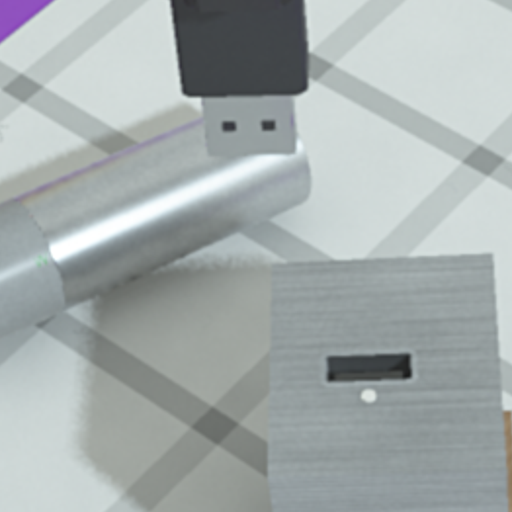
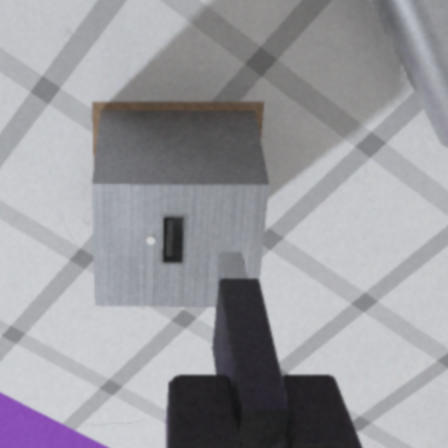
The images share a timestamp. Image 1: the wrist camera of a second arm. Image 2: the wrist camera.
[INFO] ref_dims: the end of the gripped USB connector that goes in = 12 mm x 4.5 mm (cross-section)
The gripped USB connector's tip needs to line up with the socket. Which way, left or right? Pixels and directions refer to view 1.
Right
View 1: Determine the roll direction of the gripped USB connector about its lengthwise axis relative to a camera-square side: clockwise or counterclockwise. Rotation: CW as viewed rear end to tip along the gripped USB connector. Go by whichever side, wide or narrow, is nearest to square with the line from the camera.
Clockwise
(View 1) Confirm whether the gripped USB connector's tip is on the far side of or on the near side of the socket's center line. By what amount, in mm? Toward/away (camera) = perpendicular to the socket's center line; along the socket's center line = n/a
Far side, 10.9 mm
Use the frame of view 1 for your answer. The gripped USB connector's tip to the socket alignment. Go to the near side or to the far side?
Near side
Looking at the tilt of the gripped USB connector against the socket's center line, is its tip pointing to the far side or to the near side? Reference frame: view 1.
Near side
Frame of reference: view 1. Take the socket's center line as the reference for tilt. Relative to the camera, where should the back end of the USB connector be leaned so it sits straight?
Toward the camera
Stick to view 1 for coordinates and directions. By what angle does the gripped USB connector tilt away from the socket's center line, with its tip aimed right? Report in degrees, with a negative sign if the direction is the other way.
-1.4
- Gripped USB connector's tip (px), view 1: [252, 145]
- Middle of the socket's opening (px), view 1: [368, 367]
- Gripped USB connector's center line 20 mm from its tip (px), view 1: [241, 33]
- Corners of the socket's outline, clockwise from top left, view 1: [325, 356], [411, 352], [412, 379], [325, 382]
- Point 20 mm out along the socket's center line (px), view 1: [359, 276]
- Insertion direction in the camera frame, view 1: [0.13, 0.67, 0.73]
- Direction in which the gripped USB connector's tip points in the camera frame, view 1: [0.11, 0.71, 0.70]
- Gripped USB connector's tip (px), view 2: [228, 278]
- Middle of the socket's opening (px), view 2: [173, 240]
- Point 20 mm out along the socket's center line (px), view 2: [174, 287]
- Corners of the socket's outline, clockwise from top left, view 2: [163, 216], [185, 216], [183, 263], [162, 262]
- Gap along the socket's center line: 37.0 mm
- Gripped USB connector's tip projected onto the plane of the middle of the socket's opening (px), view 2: [218, 188]
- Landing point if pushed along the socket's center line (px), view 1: [276, 319]
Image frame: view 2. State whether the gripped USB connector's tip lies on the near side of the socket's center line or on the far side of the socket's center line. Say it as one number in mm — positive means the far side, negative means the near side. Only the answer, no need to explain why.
-12.3
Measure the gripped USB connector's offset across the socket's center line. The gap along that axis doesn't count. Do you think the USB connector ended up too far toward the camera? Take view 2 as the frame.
Yes
